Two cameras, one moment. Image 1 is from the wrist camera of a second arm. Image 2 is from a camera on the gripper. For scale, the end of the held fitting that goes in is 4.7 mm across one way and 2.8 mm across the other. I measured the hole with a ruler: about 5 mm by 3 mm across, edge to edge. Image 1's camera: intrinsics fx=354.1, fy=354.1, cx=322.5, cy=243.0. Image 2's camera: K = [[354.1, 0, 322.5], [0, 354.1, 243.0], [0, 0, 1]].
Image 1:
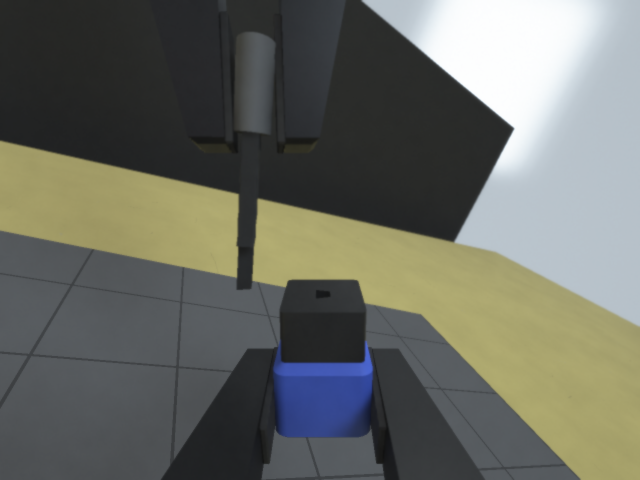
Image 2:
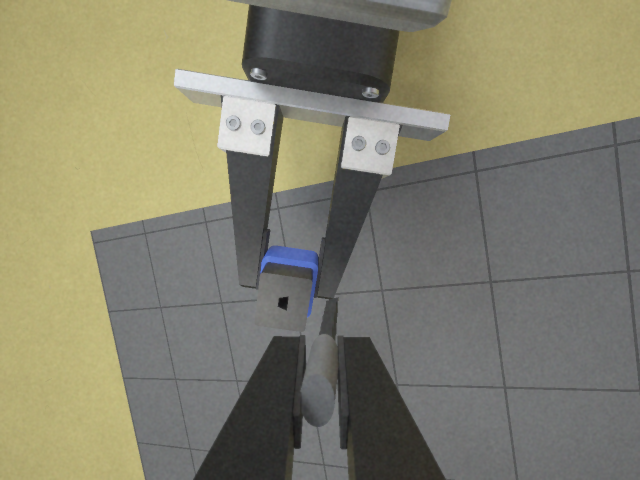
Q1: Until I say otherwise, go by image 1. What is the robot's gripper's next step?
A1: Swing the held fitting's rear end 6 degrees to the left, pivoting on its leading end. Twist it 8 degrees clockwise, as seen from its rear end. Shift the held fitting 16 mm to the right and 2 mm away from the viewer. Then push it straight in.
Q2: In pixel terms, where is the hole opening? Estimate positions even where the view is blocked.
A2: (323, 294)
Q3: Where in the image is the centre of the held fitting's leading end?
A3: (244, 286)
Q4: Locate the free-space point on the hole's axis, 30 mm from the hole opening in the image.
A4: (323, 145)
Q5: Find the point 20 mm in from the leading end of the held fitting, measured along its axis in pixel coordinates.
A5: (249, 184)
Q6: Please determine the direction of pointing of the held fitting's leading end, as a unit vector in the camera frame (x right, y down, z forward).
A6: [-0.10, 0.97, 0.23]
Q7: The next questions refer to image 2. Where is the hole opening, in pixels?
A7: (283, 303)
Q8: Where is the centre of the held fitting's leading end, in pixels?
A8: (333, 303)
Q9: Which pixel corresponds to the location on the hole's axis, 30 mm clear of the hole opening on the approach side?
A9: (268, 358)
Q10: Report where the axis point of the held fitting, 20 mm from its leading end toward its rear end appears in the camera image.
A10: (328, 336)
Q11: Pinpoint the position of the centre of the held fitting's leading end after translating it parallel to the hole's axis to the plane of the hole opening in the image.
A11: (333, 299)
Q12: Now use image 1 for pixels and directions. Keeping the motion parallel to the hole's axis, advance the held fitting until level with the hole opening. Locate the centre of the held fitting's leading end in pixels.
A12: (245, 300)
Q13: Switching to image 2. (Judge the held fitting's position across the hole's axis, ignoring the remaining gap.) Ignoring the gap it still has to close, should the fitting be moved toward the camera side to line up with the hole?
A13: No
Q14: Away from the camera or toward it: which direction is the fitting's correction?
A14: Away from the camera.
